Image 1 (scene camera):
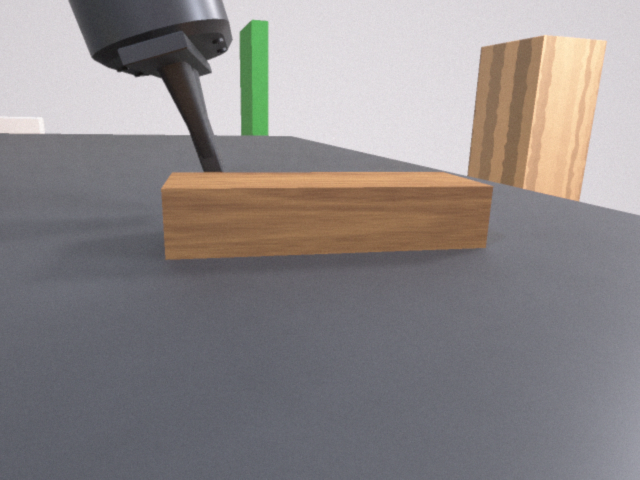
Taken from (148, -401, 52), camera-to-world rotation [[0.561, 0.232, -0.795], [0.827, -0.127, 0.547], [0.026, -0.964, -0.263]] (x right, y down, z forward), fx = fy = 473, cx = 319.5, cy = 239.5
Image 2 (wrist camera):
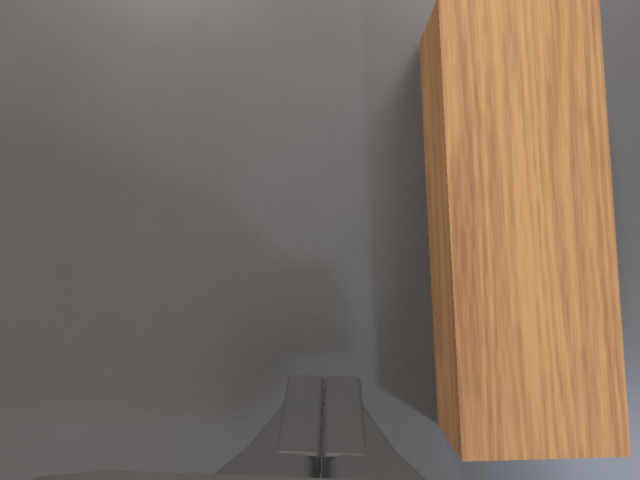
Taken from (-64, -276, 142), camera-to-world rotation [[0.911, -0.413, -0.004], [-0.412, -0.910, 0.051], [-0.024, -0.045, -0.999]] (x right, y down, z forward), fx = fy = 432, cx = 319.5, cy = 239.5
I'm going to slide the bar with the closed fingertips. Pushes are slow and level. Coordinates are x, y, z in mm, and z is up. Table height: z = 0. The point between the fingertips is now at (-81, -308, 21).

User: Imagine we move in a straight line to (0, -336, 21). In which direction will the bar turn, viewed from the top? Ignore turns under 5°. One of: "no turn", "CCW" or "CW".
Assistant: CCW

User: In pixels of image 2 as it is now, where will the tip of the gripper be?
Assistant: (635, 363)
